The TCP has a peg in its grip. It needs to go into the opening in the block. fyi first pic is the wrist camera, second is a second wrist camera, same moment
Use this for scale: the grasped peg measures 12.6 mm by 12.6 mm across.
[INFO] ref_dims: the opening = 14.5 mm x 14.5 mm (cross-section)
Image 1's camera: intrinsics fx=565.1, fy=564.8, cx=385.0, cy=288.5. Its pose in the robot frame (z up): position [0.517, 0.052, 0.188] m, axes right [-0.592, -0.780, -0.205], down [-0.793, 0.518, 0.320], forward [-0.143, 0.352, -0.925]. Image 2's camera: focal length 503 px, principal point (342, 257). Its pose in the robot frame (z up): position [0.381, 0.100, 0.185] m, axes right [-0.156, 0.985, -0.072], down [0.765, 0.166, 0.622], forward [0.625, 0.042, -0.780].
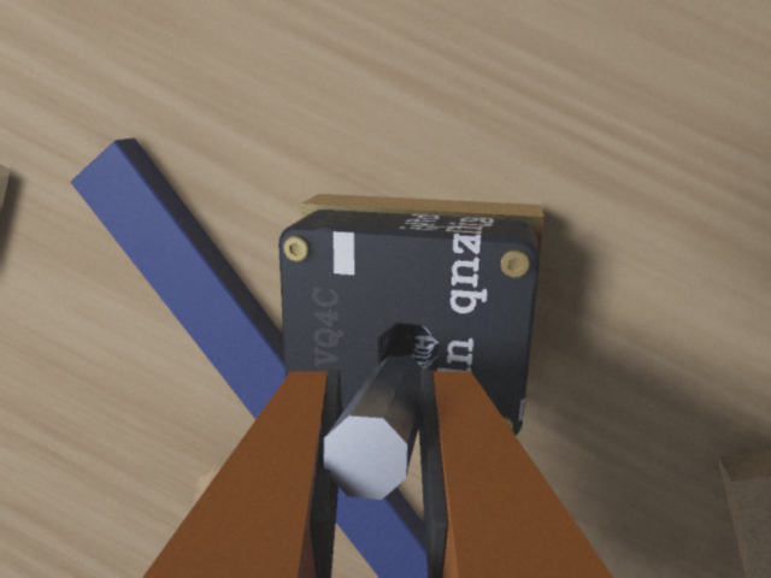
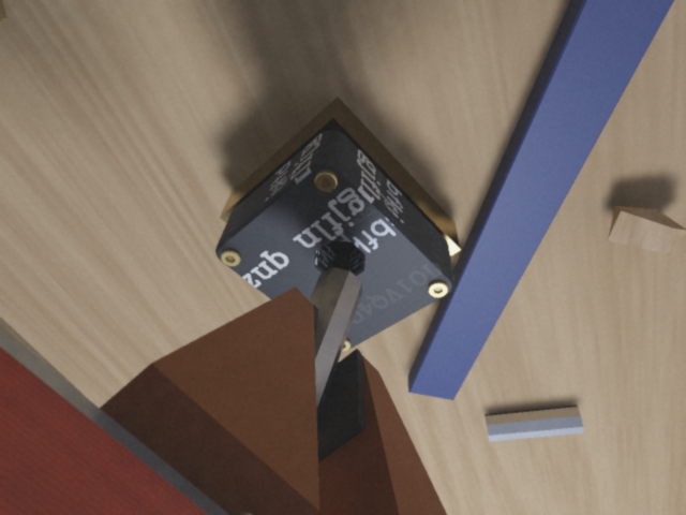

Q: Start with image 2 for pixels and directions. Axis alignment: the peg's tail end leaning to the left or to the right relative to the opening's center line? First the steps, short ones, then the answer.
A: Tip at (341, 283)
20 mm back along its center line: (319, 338)
If it were straight, that would be at (335, 334)
The difference has a component of 15.3 px to the left
At about 3.78 px/mm, that's 15.3 / 3.78 = 4.0 mm
Its tail end leans asin(4.0 / 20) = 12° that way, so its tip points to the right
Final answer: Left
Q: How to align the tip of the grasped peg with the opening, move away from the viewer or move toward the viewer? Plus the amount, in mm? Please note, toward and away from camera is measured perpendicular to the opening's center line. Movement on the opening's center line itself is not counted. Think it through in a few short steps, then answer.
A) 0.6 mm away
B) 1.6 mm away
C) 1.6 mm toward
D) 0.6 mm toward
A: Image 2: tip at (341, 283), opening at (339, 260)
Image 1: tip at (399, 383), opening at (408, 352)
Let g be the gap along the axis, d the offset away from image 2's camera, and s the offset to the right in image 2
s ≈ 1.3 mm
In image 2 it looks 6.6 mm out along the axis: 0.63 g + 0.78 d = 6.6
In image 1 it looks 7.3 mm out along the axis: 0.45 g - 0.45 d + 0.77 s = 7.3
Solving: g = 12.4 mm, d = -1.6 mm
Final answer: B
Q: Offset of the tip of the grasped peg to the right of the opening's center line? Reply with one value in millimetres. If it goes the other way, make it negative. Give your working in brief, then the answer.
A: Tip at (341, 283), opening at (339, 260)
Gap along the axis ≈ 12.3 mm
Pushed straight in, it lands at (344, 257)
Its miss has a component of 4.0 px to the right
Scale that way ≈ 3.19 px/mm
Offset = 4.0 / 3.19 = 1.3 mm
Final answer: 1.3
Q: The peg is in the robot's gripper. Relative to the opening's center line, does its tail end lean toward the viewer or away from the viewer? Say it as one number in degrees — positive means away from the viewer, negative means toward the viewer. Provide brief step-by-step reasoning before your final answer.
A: If it were straight, the peg would be seen about 42° from end-on
It's seen about 51° from end-on
Its tail end leans 51 - 42 = 9° away from the viewer, so its tip points toward the viewer
Final answer: 9
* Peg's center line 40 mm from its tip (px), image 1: (370, 446)
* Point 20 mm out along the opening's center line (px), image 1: (393, 392)
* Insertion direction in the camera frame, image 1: [0.21, -0.32, 0.92]
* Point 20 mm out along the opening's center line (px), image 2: (334, 305)
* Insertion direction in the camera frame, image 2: [0.07, -0.62, 0.78]
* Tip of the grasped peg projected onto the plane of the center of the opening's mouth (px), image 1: (408, 360)
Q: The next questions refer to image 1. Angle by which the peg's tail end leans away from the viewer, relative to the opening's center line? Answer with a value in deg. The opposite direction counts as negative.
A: -14
